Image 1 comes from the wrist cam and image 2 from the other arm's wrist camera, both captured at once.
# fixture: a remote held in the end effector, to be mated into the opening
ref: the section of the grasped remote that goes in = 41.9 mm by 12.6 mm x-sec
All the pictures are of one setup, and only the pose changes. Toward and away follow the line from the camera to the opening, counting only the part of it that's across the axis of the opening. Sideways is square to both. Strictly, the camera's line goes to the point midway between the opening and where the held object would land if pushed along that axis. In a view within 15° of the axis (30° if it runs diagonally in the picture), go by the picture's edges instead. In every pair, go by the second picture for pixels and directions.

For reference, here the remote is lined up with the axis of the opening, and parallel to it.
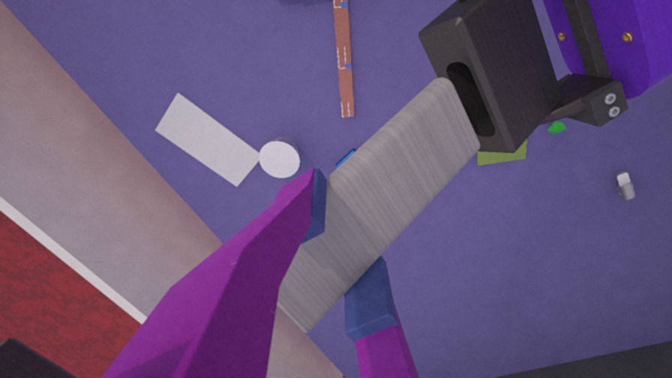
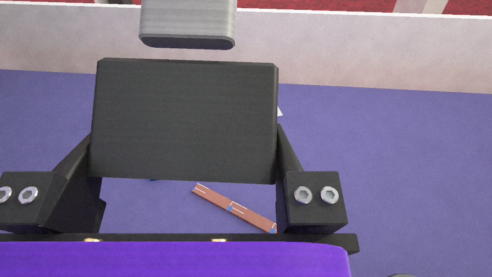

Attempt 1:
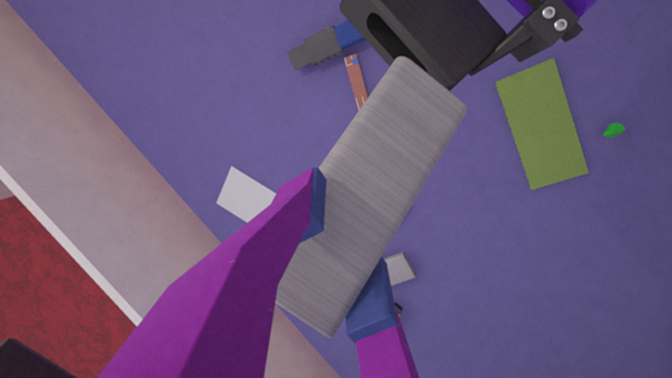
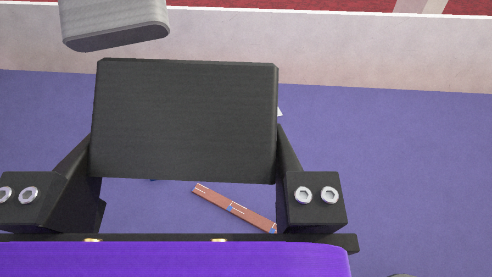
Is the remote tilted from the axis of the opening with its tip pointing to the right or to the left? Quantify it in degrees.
11.2° right
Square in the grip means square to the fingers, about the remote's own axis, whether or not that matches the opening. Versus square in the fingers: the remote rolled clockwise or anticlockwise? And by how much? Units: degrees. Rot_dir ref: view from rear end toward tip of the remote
22.1° anticlockwise
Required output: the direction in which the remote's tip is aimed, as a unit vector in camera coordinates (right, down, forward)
[0.17, 0.98, -0.10]
